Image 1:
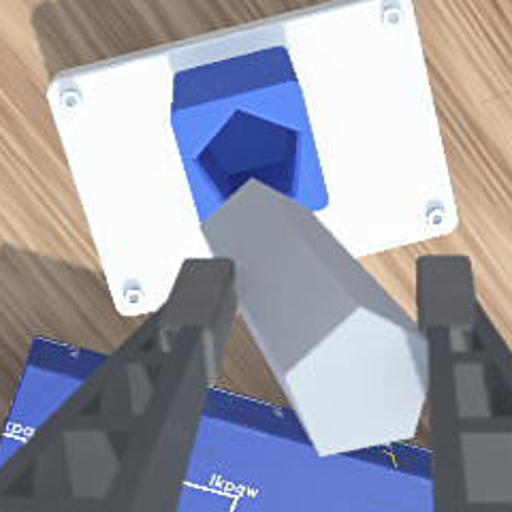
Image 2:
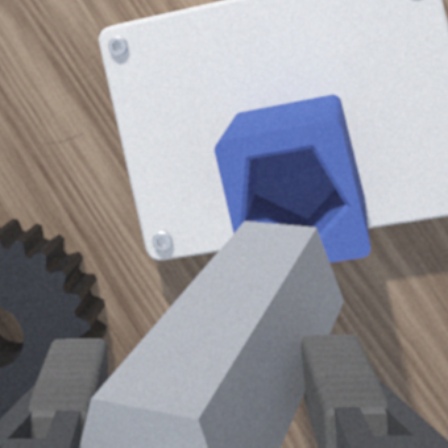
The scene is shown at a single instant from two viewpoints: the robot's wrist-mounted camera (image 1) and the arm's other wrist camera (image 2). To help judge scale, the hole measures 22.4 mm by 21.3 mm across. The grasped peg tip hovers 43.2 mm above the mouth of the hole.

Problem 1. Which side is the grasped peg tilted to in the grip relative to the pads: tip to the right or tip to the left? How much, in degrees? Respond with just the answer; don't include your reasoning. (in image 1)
left, 21°
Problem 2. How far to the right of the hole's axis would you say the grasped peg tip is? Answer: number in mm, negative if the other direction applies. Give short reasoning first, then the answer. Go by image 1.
Tip at x=256, y=235, hole at x=251, y=161
Gap along the axis ≈ 43.2 mm
Pushed straight in, it lands at x=245, y=158
Its miss has a component of 5.4 px to the left
Scale that way ≈ 4.71 px/mm
Offset = 5.4 / 4.71 = 1.1 mm
So: -1.1
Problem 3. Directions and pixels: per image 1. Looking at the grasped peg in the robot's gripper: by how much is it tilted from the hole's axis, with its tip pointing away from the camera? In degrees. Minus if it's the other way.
1
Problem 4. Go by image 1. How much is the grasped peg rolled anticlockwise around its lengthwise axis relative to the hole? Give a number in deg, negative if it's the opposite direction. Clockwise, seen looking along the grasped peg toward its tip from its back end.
-11
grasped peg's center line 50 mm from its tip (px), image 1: x=344, y=358
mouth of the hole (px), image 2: x=290, y=198
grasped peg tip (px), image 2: x=282, y=274
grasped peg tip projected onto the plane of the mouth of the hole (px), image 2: x=296, y=201
